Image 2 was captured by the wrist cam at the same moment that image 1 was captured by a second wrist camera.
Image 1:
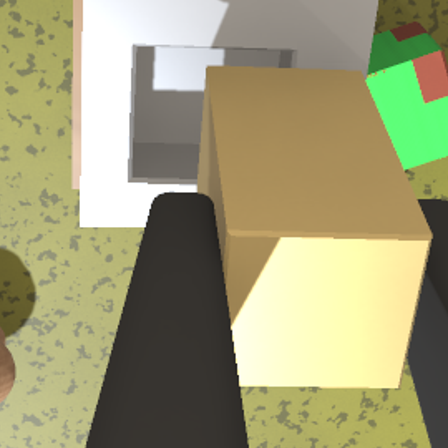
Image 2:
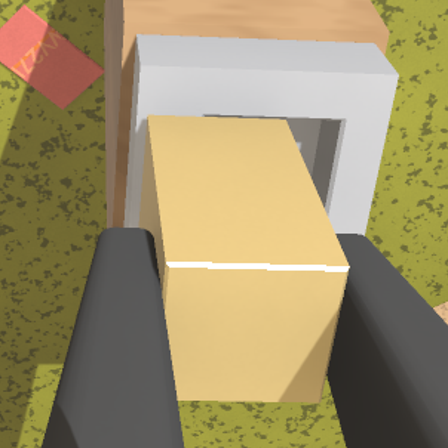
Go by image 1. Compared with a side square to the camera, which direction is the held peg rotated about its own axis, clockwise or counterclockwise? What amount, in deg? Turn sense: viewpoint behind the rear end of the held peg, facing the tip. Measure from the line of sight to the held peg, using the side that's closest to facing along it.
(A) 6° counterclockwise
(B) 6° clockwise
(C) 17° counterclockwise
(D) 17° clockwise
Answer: D
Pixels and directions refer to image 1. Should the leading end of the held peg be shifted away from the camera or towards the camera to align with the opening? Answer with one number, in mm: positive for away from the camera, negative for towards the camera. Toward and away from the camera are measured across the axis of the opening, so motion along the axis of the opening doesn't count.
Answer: -3
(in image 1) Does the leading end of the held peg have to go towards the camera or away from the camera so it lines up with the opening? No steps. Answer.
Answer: Towards
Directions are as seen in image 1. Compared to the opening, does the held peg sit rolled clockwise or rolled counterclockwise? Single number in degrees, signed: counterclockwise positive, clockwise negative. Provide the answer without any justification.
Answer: 0
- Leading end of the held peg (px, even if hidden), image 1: (275, 133)
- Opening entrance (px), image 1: (210, 118)
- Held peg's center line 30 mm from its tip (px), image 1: (309, 275)
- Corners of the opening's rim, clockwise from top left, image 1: (136, 48), (293, 53), (277, 183), (131, 179)
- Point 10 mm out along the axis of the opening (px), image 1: (214, 157)
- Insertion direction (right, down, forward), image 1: [-0.03, -0.43, 0.90]
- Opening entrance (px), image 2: (265, 179)
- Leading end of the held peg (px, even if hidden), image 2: (209, 175)
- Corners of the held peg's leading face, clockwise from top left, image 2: (149, 115), (282, 120), (265, 230), (140, 226)
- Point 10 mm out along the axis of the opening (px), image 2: (277, 214)
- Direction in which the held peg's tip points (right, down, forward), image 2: [-0.03, -0.43, 0.90]
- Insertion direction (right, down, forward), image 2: [-0.03, -0.43, 0.90]
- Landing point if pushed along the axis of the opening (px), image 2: (208, 170)
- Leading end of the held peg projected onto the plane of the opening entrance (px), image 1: (274, 128)
